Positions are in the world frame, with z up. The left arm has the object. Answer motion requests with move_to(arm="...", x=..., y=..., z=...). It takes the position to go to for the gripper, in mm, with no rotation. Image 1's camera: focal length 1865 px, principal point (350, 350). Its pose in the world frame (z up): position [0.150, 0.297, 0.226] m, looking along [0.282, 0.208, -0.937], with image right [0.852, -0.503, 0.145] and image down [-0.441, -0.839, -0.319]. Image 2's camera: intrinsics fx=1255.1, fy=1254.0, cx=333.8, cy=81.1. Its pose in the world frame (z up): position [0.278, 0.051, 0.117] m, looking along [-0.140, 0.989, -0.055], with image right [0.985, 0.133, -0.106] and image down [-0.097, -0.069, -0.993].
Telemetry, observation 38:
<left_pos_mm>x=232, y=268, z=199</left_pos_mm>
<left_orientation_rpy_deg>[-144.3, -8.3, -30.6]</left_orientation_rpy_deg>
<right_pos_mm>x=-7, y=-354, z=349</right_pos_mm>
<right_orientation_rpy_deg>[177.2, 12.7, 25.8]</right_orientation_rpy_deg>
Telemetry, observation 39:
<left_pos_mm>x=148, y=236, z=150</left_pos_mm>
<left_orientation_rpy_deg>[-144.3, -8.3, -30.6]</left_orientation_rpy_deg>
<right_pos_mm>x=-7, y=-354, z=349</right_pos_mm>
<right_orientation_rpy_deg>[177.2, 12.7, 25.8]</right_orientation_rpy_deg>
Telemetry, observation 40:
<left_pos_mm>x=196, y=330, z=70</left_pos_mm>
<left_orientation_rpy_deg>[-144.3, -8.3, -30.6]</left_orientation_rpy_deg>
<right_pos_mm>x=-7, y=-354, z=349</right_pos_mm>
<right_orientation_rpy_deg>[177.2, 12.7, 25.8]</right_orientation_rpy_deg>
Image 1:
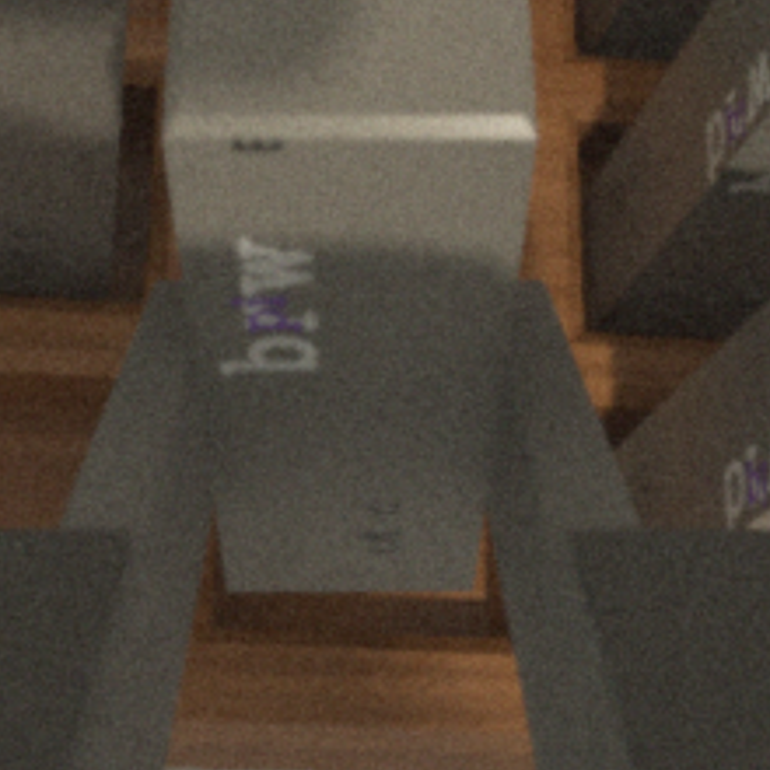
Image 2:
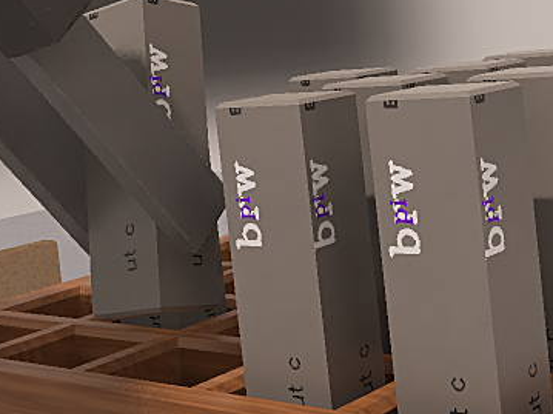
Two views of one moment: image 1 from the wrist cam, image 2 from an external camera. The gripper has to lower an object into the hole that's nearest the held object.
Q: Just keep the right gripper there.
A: move_to(arm="right", x=-7, y=-354, z=349)
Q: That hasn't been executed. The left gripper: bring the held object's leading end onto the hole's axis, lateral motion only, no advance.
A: move_to(arm="left", x=201, y=331, z=70)
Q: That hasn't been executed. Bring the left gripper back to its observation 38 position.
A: move_to(arm="left", x=232, y=268, z=199)
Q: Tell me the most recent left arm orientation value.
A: [-144.3, -8.3, -30.6]
